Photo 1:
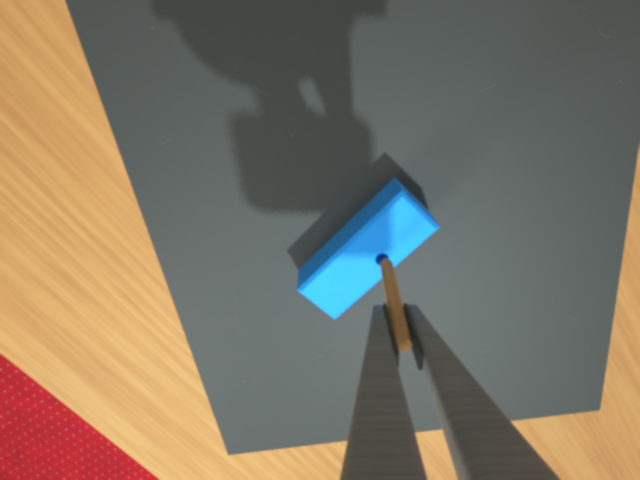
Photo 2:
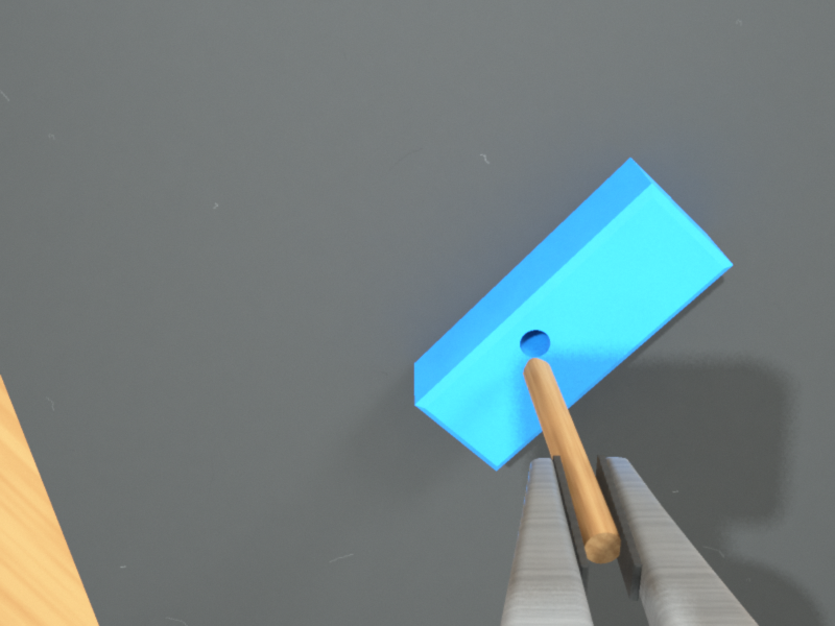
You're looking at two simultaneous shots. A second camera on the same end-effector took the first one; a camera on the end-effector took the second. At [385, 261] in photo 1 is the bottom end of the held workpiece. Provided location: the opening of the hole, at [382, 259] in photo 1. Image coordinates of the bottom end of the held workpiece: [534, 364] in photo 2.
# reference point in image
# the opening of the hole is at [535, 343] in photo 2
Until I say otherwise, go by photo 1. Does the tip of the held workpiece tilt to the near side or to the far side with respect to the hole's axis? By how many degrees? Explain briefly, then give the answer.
If it were straight, the held workpiece would be seen about 29° from end-on
It's seen about 28° from end-on
Its rear end leans 29 - 28 = 1° to the near side, so its tip points to the far side
Answer: Far side, 1°
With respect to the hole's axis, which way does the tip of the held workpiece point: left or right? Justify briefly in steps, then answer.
Tip at [385, 261]
50 mm back along its center line: [396, 316]
If it were straight, that would be at [403, 317]
The difference has a component of 6.1 px left
At about 2.43 px/mm, that's 6.1 / 2.43 = 2.5 mm
Its rear end leans asin(2.5 / 50) = 3° that way, so its tip points right
Answer: Right
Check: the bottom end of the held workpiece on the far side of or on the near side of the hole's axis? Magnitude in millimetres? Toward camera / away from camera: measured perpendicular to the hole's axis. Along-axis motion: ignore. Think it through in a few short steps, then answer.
Photo 1: tip at [385, 261], hole at [382, 259]
Photo 2: tip at [534, 364], hole at [535, 343]
Let g be the gap along the axis, d the offset away from photo 1's camera, and s the offset to the right in photo 1
s ≈ 1.6 mm
In photo 1 it looks 1.3 mm out along the axis: 0.48 g + 0.88 d - 0.01 s = 1.3
In photo 2 it looks 4.7 mm out along the axis: 0.46 g - 0.89 d + 0.03 s = 4.7
Solving: g = 6.3 mm, d = -2.0 mm
Answer: Near side, 2.0 mm
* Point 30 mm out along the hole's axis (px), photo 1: [390, 288]
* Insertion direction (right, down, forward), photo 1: [-0.01, -0.42, 0.91]
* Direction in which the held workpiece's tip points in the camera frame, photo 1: [0.05, -0.42, 0.91]
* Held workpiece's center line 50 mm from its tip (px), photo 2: [579, 485]
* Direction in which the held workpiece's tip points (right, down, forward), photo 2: [-0.06, -0.42, 0.91]
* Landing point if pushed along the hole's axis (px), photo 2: [531, 352]
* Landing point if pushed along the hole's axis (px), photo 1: [384, 255]
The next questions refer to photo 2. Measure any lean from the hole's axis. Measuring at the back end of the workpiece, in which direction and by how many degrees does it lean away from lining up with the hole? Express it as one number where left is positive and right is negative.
-3°
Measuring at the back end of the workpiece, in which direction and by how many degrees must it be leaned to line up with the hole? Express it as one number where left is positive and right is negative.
+3°
